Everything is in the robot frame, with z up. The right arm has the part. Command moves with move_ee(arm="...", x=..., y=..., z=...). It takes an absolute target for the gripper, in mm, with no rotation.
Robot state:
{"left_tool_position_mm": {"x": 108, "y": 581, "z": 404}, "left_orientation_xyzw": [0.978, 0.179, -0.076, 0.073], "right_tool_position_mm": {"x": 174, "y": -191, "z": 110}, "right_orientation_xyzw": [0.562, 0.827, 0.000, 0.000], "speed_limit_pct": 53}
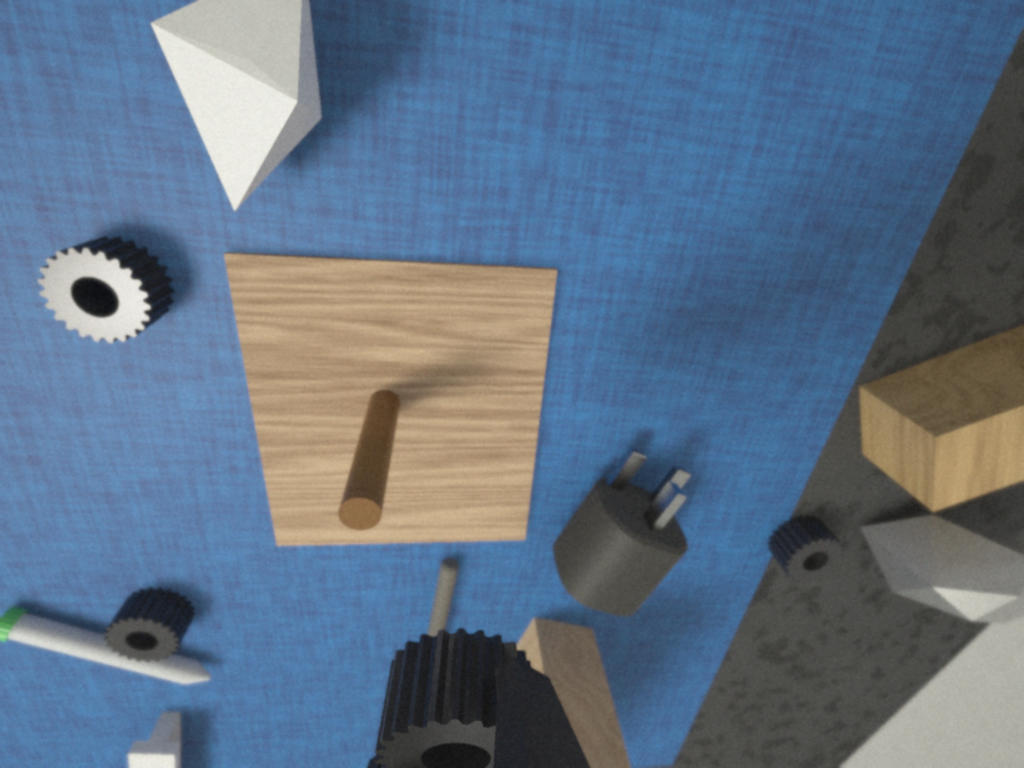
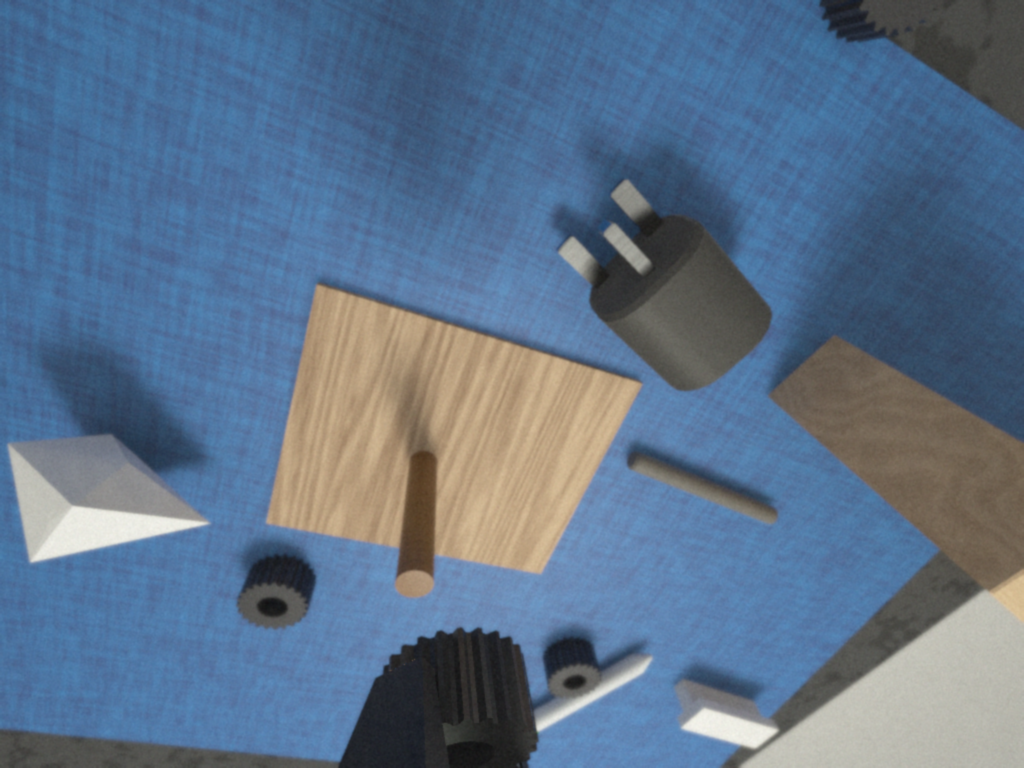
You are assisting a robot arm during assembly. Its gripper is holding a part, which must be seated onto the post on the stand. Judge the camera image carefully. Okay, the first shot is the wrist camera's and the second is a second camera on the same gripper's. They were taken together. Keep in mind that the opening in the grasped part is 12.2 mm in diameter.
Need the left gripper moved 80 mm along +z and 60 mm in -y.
move_ee(arm="left", x=108, y=521, z=484)
